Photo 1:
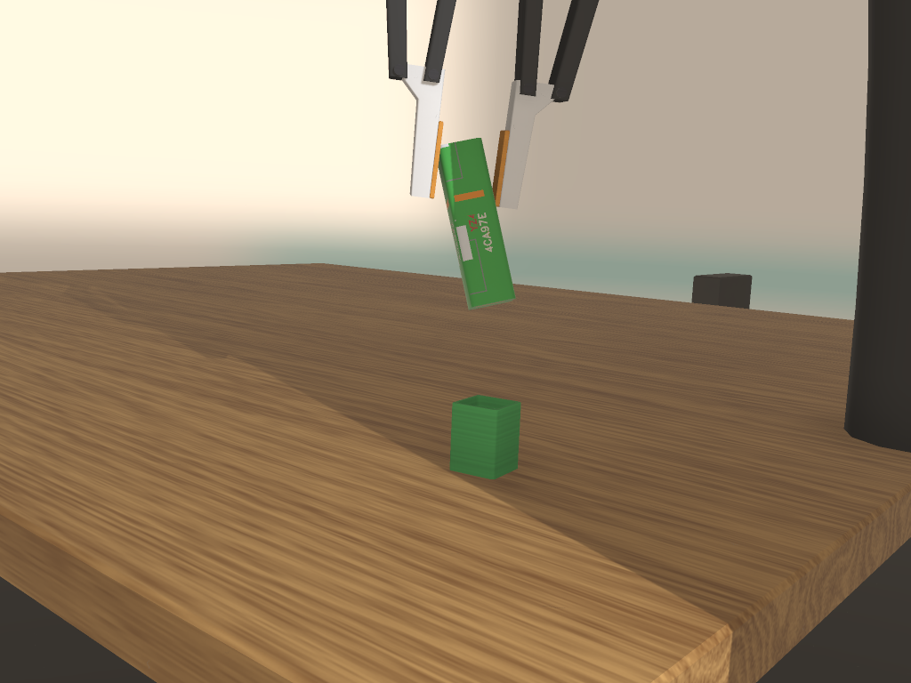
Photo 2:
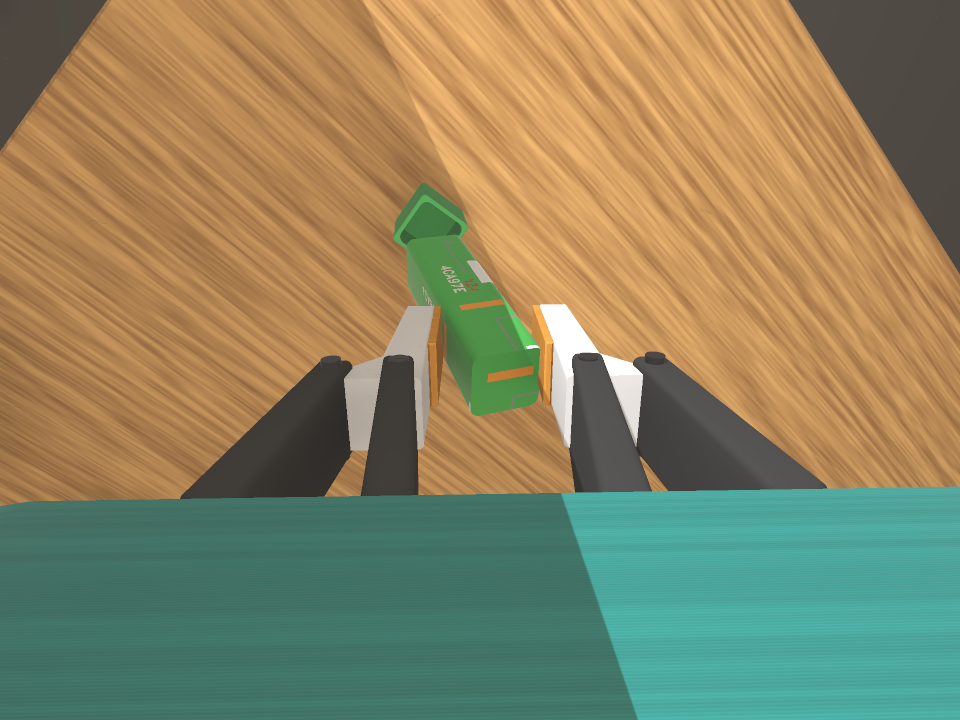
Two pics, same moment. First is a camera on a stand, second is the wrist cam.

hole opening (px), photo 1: (486, 402)
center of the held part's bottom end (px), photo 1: (491, 304)
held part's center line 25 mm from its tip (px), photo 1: (480, 251)
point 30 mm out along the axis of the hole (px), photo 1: (489, 339)
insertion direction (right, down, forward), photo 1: [-0.04, 0.99, 0.15]
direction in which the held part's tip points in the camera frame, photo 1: [0.21, 0.98, -0.03]
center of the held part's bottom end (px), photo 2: (434, 262)
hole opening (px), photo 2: (430, 233)
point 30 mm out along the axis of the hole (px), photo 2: (433, 251)
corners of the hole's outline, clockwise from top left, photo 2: (424, 198), (464, 227), (436, 265), (397, 238)
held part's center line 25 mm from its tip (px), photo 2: (454, 295)
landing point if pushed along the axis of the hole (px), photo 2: (430, 232)
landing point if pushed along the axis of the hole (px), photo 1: (487, 402)
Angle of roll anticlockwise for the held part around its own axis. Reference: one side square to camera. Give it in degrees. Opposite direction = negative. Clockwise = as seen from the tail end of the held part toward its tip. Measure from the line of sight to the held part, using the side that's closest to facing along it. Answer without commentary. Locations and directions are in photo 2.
-27
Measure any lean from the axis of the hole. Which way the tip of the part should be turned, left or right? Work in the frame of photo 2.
It should be turned to the right.
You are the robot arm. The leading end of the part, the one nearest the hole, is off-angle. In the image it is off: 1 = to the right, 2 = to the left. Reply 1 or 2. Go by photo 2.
2
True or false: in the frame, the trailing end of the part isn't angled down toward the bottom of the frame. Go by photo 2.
False
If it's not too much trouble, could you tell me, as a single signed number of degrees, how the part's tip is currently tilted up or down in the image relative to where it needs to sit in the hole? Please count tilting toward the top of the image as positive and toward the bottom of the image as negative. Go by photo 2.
+11°
